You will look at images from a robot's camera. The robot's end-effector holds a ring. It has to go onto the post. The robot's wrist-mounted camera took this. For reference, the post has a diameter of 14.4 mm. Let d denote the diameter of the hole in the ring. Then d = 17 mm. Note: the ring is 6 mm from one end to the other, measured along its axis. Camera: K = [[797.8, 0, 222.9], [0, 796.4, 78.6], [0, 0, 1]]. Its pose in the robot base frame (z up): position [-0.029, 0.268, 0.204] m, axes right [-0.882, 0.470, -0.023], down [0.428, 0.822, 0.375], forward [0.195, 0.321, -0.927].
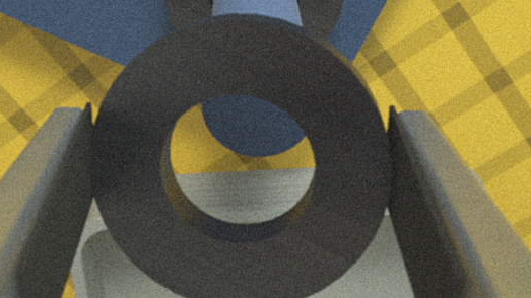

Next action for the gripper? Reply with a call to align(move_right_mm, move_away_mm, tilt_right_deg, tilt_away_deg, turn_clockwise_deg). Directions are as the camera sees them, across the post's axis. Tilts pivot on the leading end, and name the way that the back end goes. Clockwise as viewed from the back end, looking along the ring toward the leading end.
align(2.2, -3.0, 6, 10, 0)
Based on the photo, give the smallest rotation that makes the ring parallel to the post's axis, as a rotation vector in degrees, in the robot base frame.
[-12, -1, 0]
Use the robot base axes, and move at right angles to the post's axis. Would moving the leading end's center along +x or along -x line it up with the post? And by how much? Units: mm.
3 mm -x
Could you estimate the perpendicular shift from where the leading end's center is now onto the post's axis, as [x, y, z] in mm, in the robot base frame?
[-3.3, -1.8, 0.0]
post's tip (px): x=259, y=105
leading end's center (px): x=242, y=154
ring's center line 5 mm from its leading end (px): x=237, y=168
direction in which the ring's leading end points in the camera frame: [0.13, -0.20, 0.97]
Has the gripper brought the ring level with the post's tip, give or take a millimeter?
no
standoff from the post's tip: 7 mm
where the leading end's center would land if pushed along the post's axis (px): x=242, y=127
